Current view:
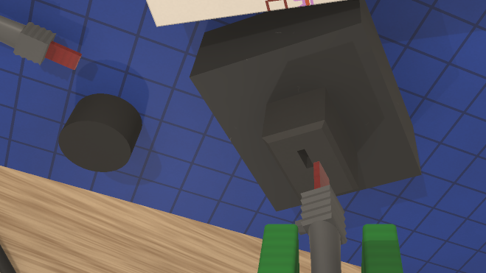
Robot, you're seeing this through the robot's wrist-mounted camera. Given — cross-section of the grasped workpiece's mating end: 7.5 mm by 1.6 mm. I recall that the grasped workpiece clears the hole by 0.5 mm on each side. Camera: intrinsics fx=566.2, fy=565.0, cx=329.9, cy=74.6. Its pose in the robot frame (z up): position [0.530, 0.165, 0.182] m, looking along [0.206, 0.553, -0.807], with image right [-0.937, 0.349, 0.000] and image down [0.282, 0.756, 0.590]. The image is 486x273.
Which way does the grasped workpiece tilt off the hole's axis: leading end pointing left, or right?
left

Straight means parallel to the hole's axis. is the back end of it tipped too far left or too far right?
right

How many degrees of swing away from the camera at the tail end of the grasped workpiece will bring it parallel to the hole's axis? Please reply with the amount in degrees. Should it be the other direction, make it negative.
1

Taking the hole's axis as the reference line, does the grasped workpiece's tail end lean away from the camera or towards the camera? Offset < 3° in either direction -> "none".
none

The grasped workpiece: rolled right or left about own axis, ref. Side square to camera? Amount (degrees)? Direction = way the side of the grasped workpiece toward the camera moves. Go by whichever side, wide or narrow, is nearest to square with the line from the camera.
left, 19°

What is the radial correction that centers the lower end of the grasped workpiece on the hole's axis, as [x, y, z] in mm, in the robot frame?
[13.4, 19.4, 0.0]

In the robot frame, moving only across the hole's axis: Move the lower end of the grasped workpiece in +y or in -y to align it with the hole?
+y

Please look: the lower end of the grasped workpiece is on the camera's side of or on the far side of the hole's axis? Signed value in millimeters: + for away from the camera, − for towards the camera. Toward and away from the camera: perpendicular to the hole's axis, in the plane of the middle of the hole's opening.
-23

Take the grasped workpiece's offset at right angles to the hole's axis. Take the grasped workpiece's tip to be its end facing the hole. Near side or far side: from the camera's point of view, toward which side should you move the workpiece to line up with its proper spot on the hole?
Far side

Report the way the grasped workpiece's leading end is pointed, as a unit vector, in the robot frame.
[0.05, 0.00, -1.00]

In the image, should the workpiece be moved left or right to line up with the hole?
Left

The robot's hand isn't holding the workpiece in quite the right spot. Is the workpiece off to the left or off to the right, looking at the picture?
It's off to the right.

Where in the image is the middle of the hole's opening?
(305, 158)

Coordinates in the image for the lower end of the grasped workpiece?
(321, 170)

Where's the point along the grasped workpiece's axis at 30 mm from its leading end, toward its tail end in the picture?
(326, 266)

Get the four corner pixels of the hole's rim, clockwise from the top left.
(296, 151), (304, 149), (314, 166), (306, 168)

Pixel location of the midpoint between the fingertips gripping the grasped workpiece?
(330, 258)

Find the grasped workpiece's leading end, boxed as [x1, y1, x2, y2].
[313, 160, 329, 180]

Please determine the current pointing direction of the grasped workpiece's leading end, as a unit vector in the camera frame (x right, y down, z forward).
[-0.05, -0.58, 0.81]

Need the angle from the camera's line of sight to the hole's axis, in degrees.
45°

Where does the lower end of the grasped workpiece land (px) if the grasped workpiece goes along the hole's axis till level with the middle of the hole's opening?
(322, 105)
